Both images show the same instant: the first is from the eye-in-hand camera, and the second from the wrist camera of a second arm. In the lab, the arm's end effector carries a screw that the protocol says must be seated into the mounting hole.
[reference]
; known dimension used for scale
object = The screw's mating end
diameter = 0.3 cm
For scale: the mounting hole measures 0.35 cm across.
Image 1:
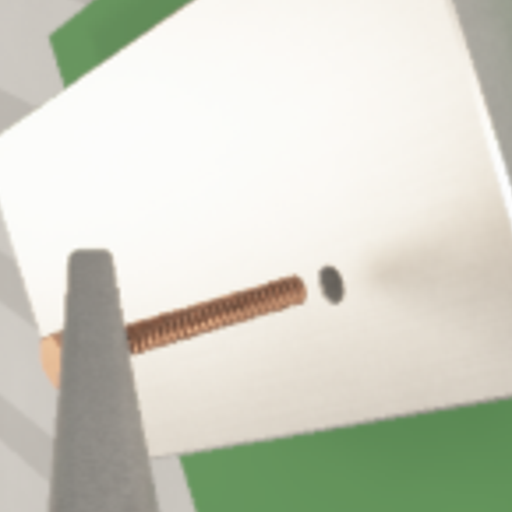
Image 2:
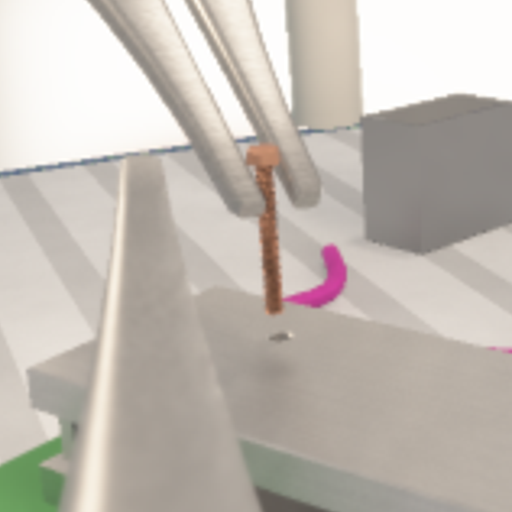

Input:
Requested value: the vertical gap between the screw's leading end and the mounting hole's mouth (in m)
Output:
0.004
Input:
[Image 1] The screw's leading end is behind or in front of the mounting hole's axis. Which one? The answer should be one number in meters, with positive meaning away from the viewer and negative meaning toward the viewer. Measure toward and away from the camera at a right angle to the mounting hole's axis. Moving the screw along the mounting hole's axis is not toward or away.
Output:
-0.001
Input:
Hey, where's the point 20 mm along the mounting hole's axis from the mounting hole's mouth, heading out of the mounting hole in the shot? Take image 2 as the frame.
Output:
(273, 211)
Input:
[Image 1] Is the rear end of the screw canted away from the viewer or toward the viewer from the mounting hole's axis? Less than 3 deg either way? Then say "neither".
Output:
neither
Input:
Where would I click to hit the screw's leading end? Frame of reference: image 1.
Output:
(298, 289)
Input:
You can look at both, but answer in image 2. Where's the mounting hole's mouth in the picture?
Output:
(280, 336)
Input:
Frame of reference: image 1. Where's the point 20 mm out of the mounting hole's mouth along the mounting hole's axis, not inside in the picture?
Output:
(149, 339)
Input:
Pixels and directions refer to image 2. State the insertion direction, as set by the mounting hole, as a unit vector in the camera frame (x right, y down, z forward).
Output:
[0.08, 0.92, 0.38]
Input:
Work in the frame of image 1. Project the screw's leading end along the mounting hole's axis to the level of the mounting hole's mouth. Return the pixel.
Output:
(332, 278)
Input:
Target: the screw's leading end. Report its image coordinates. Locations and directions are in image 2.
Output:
(274, 312)
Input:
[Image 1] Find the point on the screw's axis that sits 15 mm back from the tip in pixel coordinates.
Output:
(162, 330)
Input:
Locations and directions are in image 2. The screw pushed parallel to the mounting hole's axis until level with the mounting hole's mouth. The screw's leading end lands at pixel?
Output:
(275, 336)
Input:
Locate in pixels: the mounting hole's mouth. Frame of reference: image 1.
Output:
(331, 284)
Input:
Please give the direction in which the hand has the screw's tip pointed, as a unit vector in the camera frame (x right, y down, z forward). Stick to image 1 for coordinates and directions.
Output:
[0.83, -0.26, 0.49]
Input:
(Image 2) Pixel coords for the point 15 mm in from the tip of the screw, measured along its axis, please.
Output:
(267, 218)
